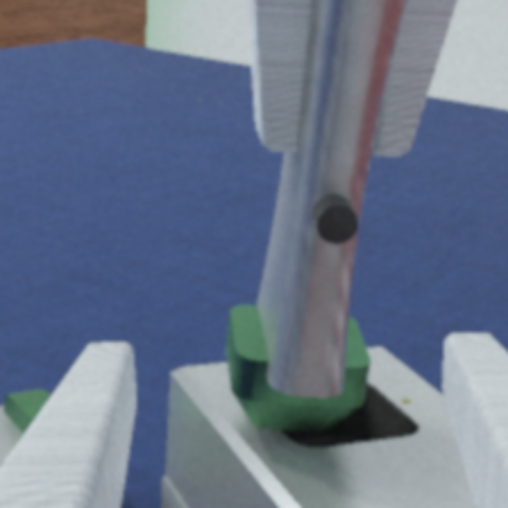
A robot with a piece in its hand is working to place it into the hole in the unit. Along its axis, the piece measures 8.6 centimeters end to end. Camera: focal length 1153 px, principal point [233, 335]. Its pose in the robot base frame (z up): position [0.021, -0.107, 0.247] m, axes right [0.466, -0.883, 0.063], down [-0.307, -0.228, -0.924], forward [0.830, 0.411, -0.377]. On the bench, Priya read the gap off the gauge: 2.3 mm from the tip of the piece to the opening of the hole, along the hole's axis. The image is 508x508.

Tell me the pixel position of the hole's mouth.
[333, 410]
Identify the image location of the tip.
[287, 410]
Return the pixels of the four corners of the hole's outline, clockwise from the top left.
[246, 389], [361, 376], [426, 432], [301, 449]
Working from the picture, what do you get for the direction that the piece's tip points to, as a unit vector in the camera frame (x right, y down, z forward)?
[-0.11, 0.91, 0.41]
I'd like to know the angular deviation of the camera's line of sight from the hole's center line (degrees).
65
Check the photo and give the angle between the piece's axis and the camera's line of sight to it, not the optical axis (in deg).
62
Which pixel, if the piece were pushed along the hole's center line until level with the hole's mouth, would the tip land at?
[286, 420]
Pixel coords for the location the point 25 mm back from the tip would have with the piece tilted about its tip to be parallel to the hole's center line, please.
[297, 295]
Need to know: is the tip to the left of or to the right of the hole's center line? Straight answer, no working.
Left
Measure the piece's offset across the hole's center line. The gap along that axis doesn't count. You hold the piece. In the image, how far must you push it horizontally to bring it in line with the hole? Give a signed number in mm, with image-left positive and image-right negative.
-9.5 mm
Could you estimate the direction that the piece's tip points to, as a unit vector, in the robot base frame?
[0.01, 0.06, -1.00]
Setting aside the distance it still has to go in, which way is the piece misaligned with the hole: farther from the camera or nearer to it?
Nearer
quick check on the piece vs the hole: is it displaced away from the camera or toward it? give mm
toward the camera, 7.1 mm
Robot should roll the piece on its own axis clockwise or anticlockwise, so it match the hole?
anticlockwise
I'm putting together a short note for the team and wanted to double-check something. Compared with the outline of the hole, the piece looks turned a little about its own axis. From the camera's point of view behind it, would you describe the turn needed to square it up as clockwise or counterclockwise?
Counterclockwise
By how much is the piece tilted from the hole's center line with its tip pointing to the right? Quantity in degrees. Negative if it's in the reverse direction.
-3
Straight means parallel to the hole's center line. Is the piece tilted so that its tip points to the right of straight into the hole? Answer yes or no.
no
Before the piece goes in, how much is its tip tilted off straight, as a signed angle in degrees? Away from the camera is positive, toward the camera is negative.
+2°
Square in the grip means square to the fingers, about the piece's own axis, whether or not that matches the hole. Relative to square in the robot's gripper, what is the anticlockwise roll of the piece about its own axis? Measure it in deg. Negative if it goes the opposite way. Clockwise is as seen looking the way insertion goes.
-2
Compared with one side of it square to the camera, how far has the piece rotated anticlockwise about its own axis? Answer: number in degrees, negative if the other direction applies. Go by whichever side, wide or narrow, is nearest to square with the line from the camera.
+10
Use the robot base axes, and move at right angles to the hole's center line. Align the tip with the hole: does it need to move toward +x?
Yes
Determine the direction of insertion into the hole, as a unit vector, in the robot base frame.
[0.00, 0.00, -1.00]
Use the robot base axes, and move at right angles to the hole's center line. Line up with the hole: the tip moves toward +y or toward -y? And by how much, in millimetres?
6.1 mm -y
